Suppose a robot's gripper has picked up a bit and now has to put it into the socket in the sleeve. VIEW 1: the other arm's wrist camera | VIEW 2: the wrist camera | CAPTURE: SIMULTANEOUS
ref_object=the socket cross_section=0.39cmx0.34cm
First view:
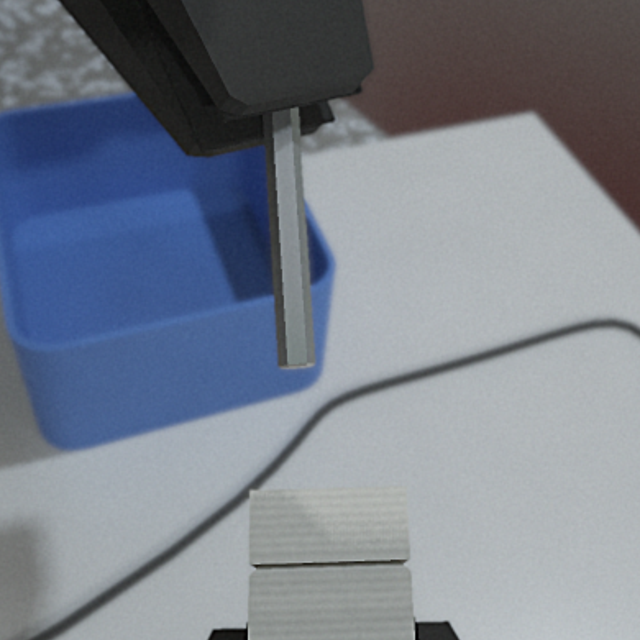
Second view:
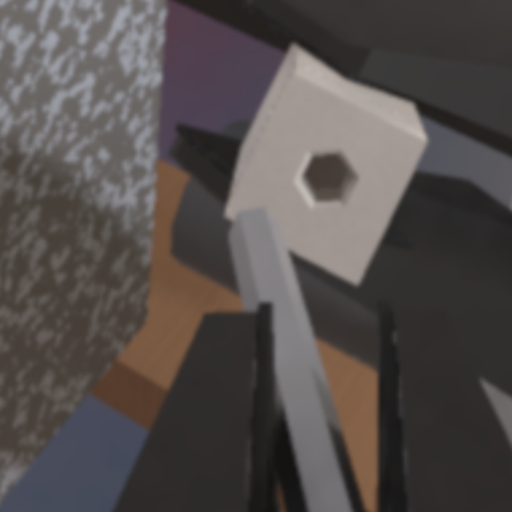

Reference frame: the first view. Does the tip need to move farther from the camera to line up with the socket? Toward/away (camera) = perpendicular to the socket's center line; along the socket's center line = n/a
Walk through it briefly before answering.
The first view: tip at (297, 367), socket at (328, 496)
The second view: tip at (254, 229), socket at (326, 179)
Let g be the gap along the axis, d the offset away from the first view's camera, and s the offset to the right in the first view
s ≈ -2.4 mm
In the first view it looks 11.1 mm out along the axis: 0.99 g - 0.12 d = 11.1
In the second view it looks -4.8 mm across the axis (right is positive): -0.89 d + 0.46 s = -4.8
Solving: g = 11.7 mm, d = 4.2 mm
Answer: no

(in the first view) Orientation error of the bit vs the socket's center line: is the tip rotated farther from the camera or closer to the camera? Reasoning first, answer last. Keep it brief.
Tip at (297, 367)
20 mm back along its center line: (283, 152)
If it were straight, that would be at (295, 168)
The difference has a component of 19.5 px closer to the camera
At about 5.17 px/mm, that's 19.5 / 5.17 = 3.8 mm
Its back end leans asin(3.8 / 20) = 11° that way, so its tip points farther from the camera
Answer: farther
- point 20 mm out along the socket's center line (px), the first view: (323, 262)
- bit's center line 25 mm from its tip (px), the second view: (309, 448)
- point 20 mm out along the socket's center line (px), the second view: (329, 262)
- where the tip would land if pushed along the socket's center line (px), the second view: (261, 184)
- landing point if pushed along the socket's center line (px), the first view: (298, 503)

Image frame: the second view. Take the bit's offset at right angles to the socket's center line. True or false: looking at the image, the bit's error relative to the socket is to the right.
False
